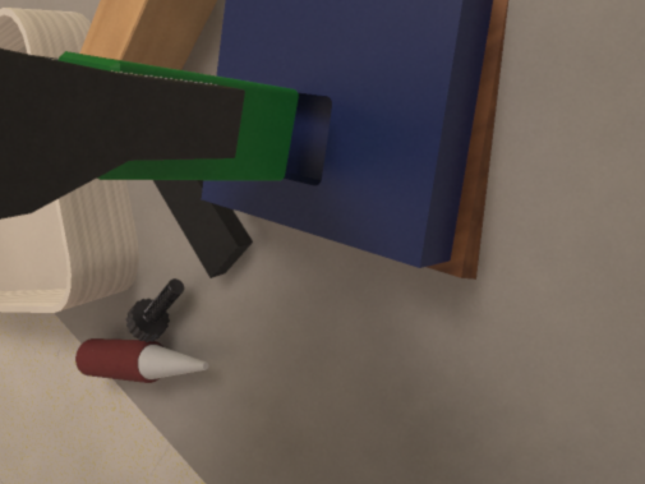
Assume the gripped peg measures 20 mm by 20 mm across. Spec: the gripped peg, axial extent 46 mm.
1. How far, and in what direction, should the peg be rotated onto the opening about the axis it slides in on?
2.3 degrees counterclockwise
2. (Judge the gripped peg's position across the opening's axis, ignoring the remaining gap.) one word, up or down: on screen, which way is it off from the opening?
up
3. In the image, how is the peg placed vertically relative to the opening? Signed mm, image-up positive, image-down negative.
+1.2 mm
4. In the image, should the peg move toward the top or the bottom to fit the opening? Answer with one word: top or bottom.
bottom
